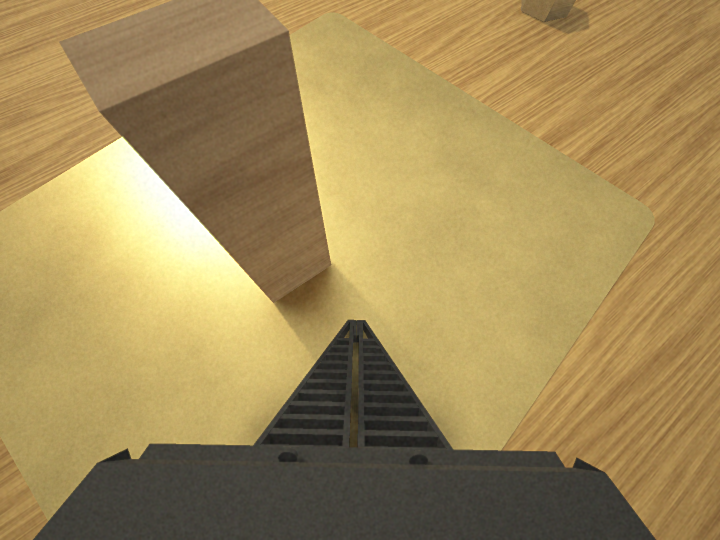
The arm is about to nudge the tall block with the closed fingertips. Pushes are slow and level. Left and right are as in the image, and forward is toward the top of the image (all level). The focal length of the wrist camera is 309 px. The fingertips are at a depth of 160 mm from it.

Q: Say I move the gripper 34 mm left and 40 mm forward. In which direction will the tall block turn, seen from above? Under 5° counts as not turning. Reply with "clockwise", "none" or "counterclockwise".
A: counterclockwise
